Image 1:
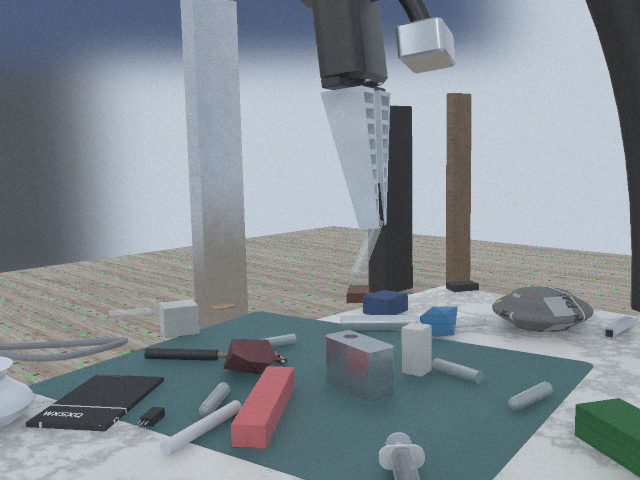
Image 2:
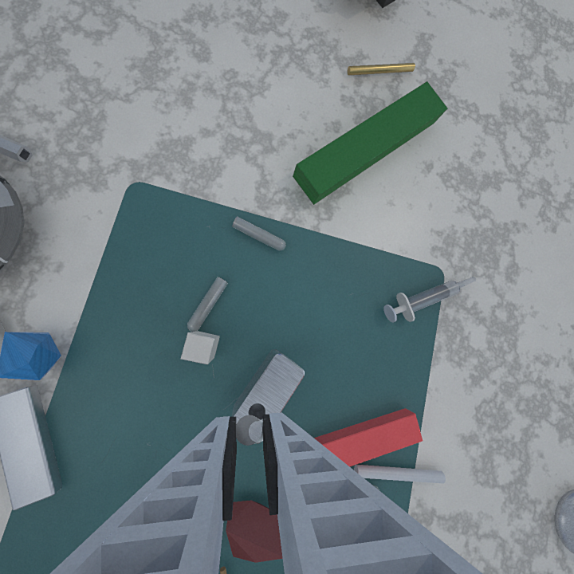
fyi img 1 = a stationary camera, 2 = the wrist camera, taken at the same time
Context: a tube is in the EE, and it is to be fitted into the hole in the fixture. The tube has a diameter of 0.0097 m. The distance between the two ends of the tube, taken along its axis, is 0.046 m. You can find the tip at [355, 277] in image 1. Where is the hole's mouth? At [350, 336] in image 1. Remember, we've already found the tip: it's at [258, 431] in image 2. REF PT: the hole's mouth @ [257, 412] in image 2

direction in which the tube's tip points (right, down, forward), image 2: [-0.01, 0.46, 0.89]
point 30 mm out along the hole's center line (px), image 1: [349, 297]
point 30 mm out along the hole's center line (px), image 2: [258, 429]
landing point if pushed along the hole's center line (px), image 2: [256, 405]
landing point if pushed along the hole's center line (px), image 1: [356, 336]
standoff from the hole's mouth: 46 mm

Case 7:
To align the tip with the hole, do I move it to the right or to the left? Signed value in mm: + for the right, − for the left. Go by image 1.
-4
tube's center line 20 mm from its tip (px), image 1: [365, 252]

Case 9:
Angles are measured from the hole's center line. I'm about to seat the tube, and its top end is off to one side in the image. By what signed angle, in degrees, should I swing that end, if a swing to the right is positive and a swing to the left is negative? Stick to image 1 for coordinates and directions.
-21°

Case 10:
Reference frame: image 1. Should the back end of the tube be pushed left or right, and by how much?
Left, 21°

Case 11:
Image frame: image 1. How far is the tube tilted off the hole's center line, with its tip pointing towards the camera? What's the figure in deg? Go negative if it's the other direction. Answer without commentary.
0

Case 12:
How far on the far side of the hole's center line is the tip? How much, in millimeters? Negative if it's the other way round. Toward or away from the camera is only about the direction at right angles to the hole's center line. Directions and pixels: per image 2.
-4

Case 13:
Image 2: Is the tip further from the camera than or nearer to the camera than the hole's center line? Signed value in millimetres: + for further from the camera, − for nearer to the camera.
-4

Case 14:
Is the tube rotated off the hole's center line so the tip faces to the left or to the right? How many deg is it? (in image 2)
4 deg right

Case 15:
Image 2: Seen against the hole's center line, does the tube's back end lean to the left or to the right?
left
